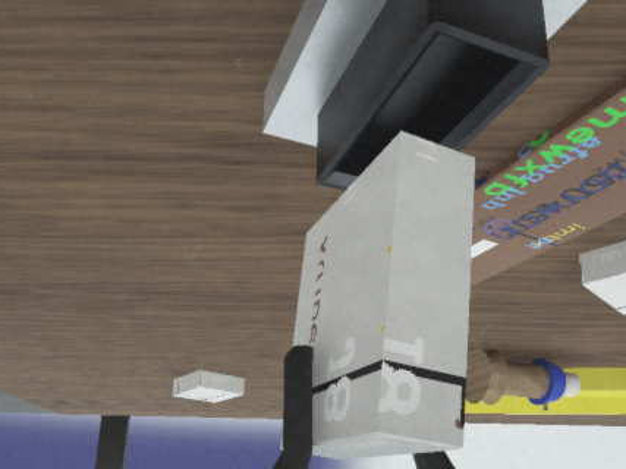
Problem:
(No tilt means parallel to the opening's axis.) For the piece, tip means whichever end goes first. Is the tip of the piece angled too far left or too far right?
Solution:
Too far right
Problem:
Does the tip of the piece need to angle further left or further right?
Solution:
Further left
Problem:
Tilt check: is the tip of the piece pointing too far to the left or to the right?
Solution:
right
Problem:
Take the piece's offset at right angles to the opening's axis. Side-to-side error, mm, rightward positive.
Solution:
-7.1 mm
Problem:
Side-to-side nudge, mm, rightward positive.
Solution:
7.1 mm
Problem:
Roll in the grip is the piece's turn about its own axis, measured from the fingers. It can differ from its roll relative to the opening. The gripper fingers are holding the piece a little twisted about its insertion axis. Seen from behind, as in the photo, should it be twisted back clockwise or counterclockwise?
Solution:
Counterclockwise
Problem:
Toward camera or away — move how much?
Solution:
3.5 mm away from the camera.
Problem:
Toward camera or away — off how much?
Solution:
3.5 mm toward the camera.
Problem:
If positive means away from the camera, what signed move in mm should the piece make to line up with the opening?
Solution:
+3.5 mm
